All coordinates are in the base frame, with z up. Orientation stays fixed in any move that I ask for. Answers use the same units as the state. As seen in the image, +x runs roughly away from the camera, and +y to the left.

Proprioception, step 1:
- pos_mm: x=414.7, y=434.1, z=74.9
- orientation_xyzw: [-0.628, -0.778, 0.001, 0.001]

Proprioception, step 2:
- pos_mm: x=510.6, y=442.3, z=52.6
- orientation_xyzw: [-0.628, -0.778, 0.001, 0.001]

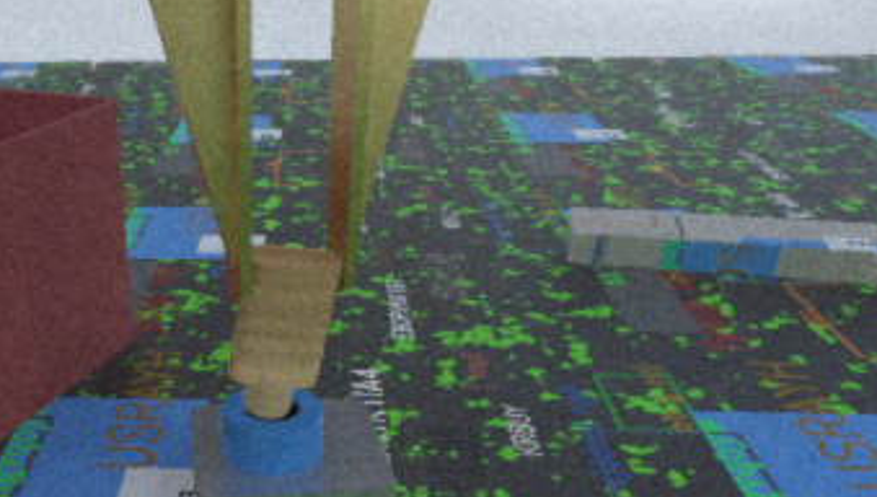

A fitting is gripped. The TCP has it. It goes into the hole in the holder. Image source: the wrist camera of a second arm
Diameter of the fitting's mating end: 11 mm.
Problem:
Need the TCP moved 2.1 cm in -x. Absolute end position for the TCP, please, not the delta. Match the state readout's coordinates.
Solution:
x=489.6, y=442.3, z=52.6

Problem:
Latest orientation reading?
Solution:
[-0.628, -0.778, 0.001, 0.001]

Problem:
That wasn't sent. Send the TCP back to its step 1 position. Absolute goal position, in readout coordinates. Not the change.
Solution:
x=414.7, y=434.1, z=74.9
